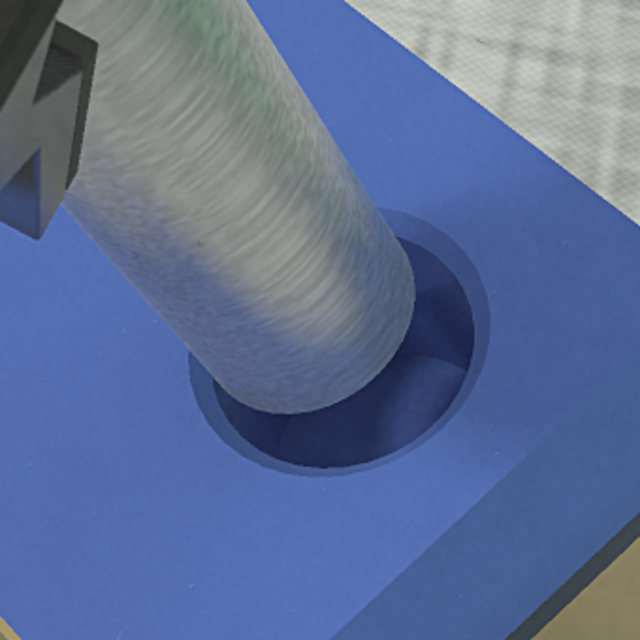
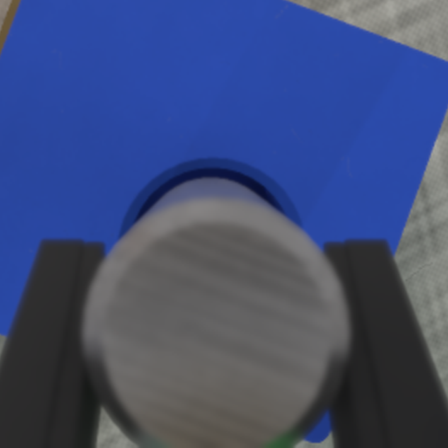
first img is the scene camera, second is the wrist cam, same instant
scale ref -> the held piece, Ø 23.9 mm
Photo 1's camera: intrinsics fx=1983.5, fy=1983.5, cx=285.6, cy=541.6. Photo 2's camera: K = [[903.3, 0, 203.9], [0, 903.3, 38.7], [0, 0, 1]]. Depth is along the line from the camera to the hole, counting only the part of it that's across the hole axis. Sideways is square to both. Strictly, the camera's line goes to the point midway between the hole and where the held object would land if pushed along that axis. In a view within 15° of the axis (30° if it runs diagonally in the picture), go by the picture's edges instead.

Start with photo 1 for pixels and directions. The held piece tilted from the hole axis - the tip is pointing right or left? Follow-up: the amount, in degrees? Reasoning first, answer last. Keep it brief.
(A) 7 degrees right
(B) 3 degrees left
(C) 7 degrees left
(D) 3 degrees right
Tip at [313, 320]
50 mm back along its center line: [100, 36]
If it were straight, that would be at [175, 20]
The difference has a component of 75.8 px left
At about 11.95 px/mm, that's 75.8 / 11.95 = 6.3 mm
Its rear end leans asin(6.3 / 50) = 7° that way, so its tip points right
Answer: A

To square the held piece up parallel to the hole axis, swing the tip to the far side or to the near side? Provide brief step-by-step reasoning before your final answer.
Tip at [313, 320]
50 mm back along its center line: [100, 36]
If it were straight, that would be at [175, 20]
The difference has a component of 22.0 px to the far side
At about 9.1 px/mm, that's 22.0 / 9.1 = 2.4 mm
Its rear end leans asin(2.4 / 50) = 3° that way, so its tip points to the near side
Answer: Far side

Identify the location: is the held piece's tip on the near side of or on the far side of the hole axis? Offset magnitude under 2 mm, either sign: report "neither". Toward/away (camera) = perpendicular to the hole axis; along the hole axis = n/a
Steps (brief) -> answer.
Photo 1: tip at [313, 320], hole at [336, 337]
Photo 2: tip at [210, 248], hole at [212, 252]
Let g be the gap along the axis, d the offset away from photo 1's camera, and s the offset to the right in photo 1
s ≈ -1.5 mm
In photo 1 it looks 2.7 mm out along the axis: 0.54 g + 0.84 d + 0.01 s = 2.7
In photo 2 it looks -0.8 mm out along the axis: 0.23 g - 0.5 d + 0.83 s = -0.8
Solving: g = 3.7 mm, d = 0.8 mm
Answer: neither

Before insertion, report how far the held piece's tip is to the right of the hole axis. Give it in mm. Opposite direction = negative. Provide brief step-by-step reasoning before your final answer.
Tip at [313, 320], hole at [336, 337]
Gap along the axis ≈ 3.7 mm
Pushed straight in, it lands at [321, 337]
Its miss has a component of 13.6 px left
Scale that way ≈ 9.36 px/mm
Offset = 13.6 / 9.36 = 1.5 mm
Answer: -1.5
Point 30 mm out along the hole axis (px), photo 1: [266, 180]
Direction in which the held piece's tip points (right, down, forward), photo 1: [0.37, 0.38, 0.85]
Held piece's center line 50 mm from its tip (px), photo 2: [213, 293]
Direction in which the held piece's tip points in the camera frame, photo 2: [0.00, 0.13, 0.99]
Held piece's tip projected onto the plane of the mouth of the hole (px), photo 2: [209, 243]

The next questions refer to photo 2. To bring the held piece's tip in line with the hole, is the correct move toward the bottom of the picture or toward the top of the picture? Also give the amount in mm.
Down, 1.6 mm

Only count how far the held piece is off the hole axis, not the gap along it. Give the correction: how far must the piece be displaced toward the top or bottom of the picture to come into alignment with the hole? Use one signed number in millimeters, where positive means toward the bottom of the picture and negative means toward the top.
+1.6 mm
